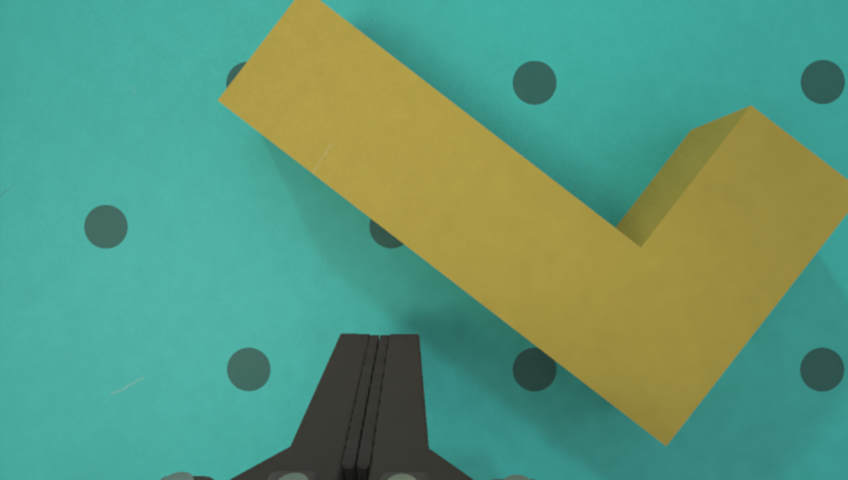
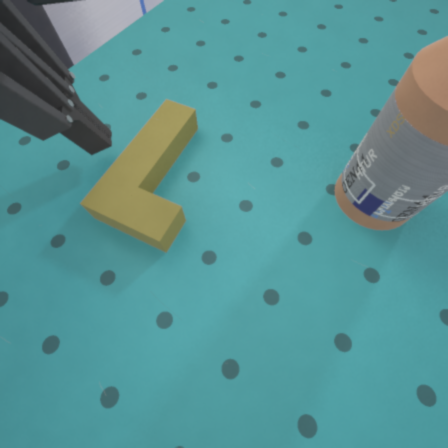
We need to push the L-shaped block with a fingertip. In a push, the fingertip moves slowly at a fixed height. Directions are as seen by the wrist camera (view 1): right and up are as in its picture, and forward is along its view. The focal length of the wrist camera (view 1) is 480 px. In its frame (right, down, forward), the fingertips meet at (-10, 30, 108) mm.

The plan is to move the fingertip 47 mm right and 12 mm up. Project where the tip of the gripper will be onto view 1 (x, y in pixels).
(590, 322)

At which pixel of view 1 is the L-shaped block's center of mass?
(536, 219)

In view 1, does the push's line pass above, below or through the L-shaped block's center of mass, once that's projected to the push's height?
Below it

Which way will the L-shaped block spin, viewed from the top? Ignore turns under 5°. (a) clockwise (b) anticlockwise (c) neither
b
